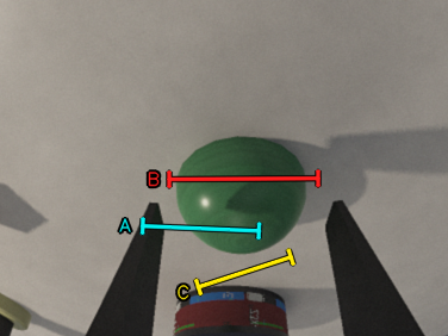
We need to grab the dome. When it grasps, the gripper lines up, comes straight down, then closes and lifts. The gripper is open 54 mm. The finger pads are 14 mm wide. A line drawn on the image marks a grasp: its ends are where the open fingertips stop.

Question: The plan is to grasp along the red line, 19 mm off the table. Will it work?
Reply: No.
